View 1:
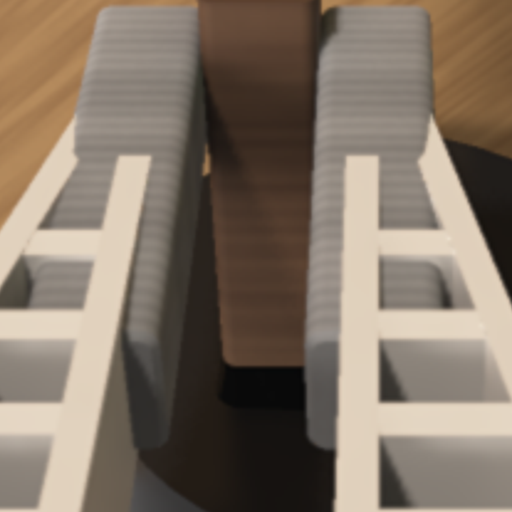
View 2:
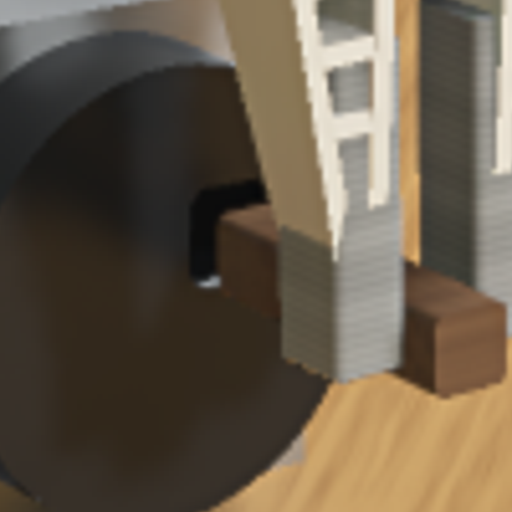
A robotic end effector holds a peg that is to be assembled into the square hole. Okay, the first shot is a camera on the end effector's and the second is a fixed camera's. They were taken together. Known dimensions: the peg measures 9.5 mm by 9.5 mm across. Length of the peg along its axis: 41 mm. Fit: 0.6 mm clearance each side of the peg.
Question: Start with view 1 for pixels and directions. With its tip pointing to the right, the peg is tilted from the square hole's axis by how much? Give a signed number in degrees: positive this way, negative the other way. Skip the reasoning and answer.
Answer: 0
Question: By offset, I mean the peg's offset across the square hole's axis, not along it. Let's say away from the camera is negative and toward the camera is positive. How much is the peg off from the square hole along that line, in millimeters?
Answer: -1.0 mm
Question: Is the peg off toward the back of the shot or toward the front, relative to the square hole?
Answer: Toward the back
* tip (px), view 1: (276, 326)
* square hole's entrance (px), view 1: (281, 361)
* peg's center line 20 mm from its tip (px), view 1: (268, 165)
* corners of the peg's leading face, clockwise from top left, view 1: (229, 289), (328, 289), (326, 365), (221, 365)
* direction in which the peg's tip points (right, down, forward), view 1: [0.00, 0.84, 0.54]
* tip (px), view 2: (253, 248)
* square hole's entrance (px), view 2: (231, 232)
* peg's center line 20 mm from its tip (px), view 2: (357, 296)
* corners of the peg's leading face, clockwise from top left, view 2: (217, 216), (286, 199), (288, 279), (219, 297)
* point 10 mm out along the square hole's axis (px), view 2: (282, 255)
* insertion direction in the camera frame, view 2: [-0.58, -0.38, 0.71]
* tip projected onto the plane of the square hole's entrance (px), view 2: (234, 239)
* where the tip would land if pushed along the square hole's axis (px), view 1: (277, 353)
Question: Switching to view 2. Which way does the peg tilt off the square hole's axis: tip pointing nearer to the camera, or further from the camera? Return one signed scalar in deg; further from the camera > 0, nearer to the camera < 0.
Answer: 0
